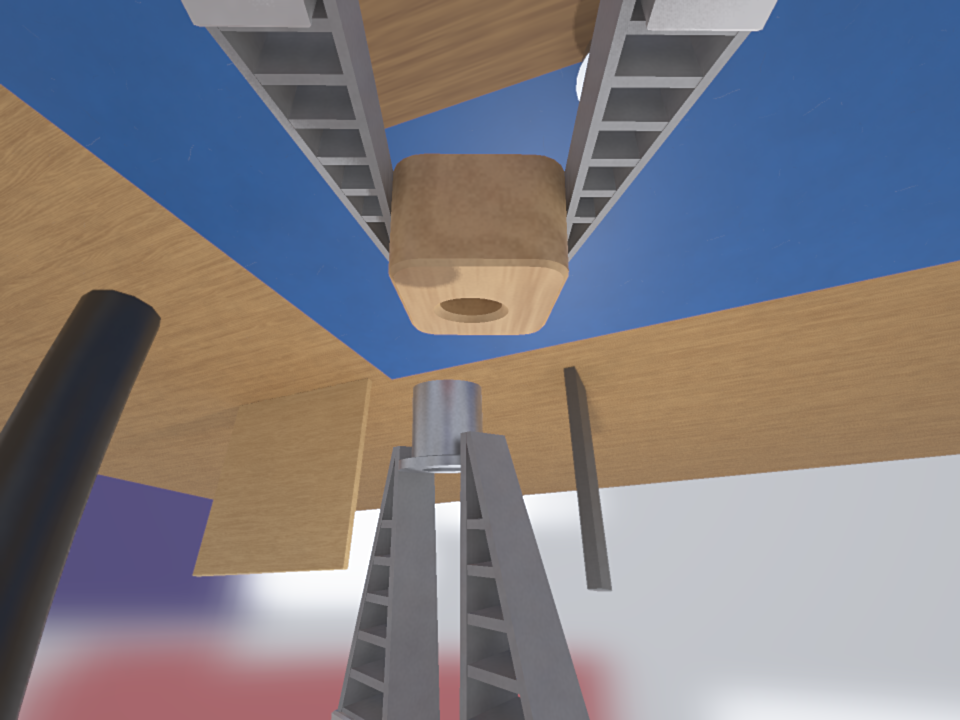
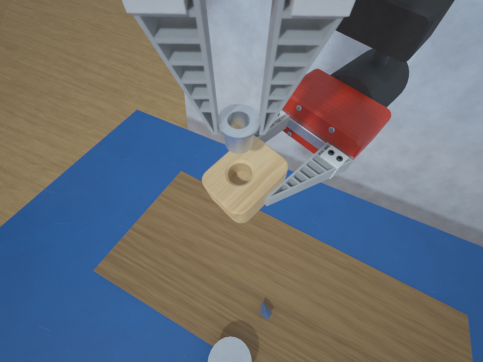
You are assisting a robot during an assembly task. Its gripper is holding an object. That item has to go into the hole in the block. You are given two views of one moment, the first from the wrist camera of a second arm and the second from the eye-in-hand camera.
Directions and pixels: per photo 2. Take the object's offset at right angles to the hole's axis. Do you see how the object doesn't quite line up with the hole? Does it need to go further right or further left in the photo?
It needs to go further left.

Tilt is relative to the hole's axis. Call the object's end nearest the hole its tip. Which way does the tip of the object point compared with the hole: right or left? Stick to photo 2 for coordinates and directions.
Left

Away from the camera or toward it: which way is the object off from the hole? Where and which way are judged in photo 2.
away

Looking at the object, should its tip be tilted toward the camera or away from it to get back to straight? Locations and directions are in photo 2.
away

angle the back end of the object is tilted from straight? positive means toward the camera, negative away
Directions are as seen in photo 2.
-2°

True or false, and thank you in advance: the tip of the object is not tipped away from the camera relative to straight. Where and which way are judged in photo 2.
True
